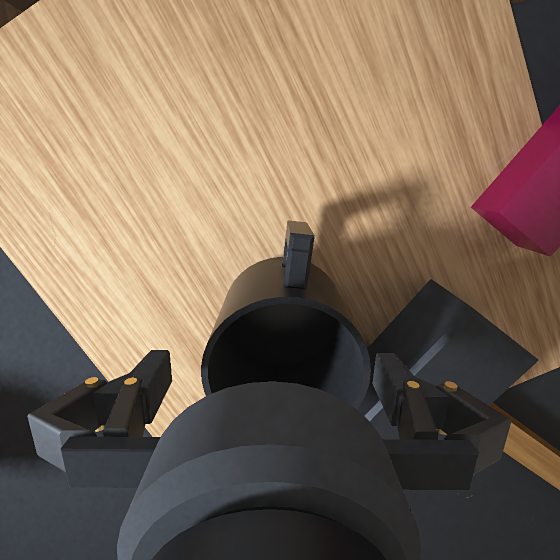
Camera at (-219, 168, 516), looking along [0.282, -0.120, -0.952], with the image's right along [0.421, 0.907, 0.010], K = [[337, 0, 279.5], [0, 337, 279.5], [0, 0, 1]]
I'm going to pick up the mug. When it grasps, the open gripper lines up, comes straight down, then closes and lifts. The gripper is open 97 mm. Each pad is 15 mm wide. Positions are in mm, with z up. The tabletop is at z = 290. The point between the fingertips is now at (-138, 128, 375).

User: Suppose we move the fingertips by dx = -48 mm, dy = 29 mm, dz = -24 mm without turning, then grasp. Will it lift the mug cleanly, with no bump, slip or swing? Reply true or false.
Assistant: true
